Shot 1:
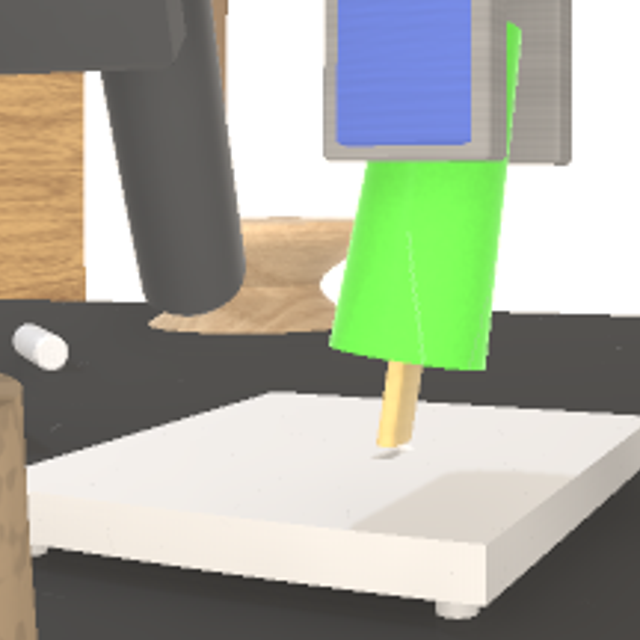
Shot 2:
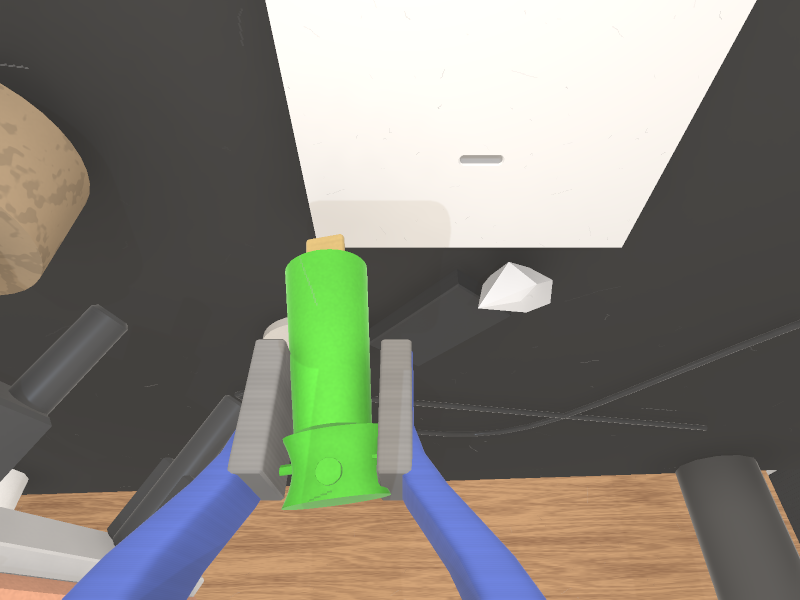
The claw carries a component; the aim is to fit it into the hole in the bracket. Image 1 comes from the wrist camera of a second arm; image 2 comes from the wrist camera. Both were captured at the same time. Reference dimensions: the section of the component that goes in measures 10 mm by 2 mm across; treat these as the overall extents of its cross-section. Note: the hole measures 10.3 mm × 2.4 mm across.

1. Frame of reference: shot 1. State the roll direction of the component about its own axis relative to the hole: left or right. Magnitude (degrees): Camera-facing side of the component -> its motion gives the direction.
Right, 7.7°
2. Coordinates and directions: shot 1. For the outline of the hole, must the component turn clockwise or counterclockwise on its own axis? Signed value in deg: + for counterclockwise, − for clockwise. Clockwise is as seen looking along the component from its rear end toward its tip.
-7.7
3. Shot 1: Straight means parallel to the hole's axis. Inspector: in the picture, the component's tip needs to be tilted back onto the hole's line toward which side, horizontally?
Right
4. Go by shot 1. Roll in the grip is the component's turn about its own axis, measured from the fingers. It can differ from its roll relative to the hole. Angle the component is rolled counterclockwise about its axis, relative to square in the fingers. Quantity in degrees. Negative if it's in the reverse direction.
7.3
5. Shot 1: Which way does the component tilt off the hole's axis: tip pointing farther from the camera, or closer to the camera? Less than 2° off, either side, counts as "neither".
Closer
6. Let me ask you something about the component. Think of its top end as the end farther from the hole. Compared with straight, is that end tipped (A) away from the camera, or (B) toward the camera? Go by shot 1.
A
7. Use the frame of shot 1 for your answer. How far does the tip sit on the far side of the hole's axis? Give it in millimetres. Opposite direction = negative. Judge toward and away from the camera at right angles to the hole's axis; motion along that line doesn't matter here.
-43
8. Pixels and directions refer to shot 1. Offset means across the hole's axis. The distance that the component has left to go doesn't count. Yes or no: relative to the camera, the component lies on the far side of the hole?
No
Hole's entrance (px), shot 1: (392, 452)
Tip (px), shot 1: (393, 443)
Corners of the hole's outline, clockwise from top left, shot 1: (371, 458), (398, 446), (412, 447), (386, 459)
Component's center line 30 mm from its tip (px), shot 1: (433, 192)
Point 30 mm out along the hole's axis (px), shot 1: (392, 253)
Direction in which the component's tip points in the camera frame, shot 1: [-0.16, 0.99, 0.05]
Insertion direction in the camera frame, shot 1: [0.00, 0.99, 0.12]
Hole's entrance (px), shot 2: (481, 160)
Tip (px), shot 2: (325, 239)
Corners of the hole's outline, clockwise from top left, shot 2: (460, 156), (503, 156), (501, 164), (459, 164)
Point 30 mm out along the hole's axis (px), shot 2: (496, 250)
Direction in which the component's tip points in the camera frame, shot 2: [-0.12, -0.86, 0.49]
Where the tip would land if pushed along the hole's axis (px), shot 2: (328, 213)
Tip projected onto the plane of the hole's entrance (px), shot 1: (394, 523)
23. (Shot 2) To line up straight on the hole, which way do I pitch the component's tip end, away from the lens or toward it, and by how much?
Away from the lens, 6.8°
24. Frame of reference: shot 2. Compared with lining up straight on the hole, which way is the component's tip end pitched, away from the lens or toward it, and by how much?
Toward the lens, 6.8°
